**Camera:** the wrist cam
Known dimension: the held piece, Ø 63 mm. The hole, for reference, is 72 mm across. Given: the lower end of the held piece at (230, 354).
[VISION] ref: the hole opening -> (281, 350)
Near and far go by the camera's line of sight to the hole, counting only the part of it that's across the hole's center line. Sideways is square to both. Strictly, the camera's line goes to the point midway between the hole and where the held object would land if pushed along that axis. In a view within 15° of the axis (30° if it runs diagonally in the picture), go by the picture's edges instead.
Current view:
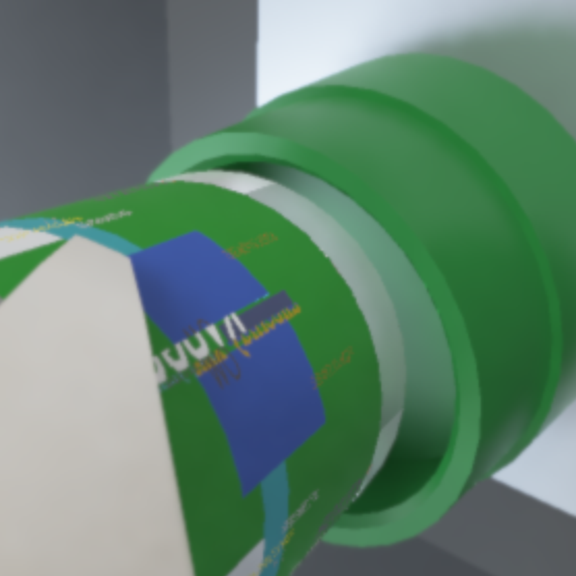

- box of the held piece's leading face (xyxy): [85, 182, 397, 515]
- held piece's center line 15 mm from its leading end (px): (189, 380)
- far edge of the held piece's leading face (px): (116, 429)
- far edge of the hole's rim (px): (185, 410)
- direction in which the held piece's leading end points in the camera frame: [0.42, -0.25, 0.87]
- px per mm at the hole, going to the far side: 3.6
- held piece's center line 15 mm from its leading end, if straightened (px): (169, 392)
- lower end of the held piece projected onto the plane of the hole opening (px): (294, 315)
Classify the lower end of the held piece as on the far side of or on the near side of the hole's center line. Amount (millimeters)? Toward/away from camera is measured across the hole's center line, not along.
8.2 mm to the near side
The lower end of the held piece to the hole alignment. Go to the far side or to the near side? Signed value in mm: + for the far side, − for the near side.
8.2
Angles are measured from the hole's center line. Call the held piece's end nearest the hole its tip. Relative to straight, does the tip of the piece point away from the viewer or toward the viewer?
away
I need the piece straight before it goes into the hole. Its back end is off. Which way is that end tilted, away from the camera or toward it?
Toward the camera.
